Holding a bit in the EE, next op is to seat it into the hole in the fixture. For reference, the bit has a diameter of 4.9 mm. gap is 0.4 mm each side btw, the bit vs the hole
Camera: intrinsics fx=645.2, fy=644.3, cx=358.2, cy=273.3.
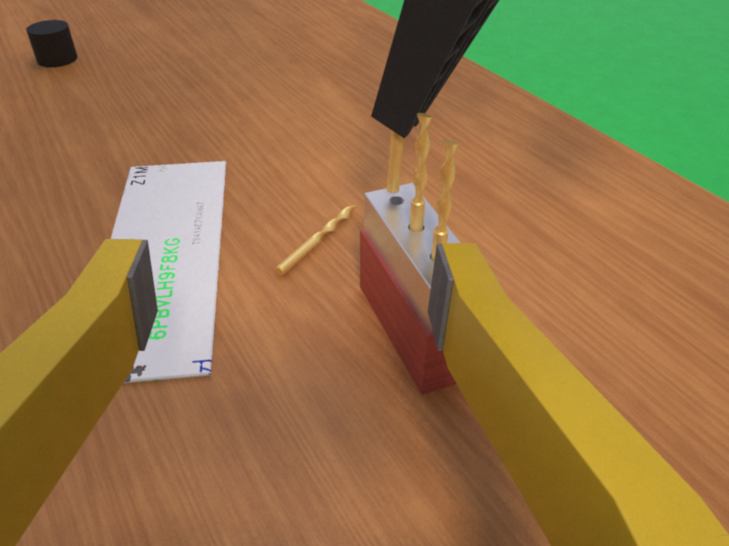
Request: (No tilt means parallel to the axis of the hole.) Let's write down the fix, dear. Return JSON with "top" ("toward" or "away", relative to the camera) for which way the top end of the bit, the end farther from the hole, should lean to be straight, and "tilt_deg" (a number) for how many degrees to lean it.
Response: {"top": "toward", "tilt_deg": 5}
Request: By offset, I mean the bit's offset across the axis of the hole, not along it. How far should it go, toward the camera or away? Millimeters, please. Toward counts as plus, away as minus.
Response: +1.6 mm
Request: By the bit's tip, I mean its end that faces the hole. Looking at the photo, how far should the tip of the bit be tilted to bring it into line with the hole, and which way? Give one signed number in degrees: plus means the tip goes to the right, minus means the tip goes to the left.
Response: 2°
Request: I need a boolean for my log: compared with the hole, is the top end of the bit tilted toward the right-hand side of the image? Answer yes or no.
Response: yes
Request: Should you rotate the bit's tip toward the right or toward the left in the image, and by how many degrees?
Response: Toward the right, 2°
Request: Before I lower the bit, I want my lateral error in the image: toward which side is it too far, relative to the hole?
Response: The left.
